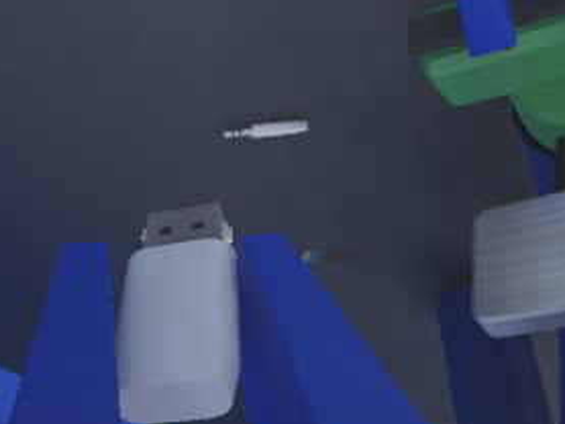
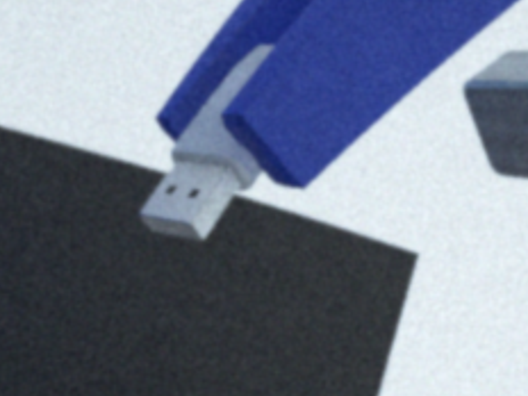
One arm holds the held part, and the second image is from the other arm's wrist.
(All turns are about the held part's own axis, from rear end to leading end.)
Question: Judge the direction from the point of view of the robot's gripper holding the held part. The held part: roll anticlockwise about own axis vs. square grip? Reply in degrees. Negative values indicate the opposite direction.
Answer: 17
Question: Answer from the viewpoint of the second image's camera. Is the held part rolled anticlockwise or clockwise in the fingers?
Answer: Clockwise
